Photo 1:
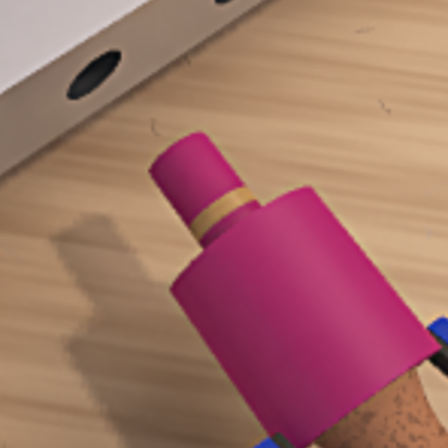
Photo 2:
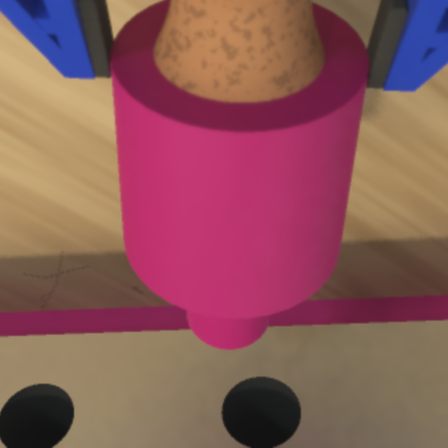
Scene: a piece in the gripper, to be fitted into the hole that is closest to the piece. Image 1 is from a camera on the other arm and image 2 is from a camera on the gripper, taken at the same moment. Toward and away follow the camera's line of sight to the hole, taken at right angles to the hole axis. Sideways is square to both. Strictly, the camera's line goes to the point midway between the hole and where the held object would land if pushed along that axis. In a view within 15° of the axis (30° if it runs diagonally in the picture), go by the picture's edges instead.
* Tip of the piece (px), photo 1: x=176, y=152
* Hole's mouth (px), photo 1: x=94, y=74
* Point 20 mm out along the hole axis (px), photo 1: x=161, y=149
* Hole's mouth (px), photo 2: x=261, y=411
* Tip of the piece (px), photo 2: x=228, y=316
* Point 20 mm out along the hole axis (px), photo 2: x=255, y=344
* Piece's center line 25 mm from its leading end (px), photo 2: x=232, y=209
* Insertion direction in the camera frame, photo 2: [0.10, 0.77, 0.63]
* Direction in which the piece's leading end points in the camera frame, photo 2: [0.00, 0.79, 0.61]
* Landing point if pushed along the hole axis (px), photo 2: x=235, y=386
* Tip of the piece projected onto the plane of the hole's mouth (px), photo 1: x=107, y=77
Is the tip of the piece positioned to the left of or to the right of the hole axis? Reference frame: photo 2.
Left
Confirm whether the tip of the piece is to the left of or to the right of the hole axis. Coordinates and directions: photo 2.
Left
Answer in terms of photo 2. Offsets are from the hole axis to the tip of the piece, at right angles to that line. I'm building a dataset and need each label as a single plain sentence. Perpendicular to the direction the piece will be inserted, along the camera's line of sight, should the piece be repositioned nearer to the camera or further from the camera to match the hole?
It should be repositioned nearer to the camera.
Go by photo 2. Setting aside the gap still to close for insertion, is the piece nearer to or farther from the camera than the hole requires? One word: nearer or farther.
farther
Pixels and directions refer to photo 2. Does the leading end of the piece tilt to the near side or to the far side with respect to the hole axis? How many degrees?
1° to the near side
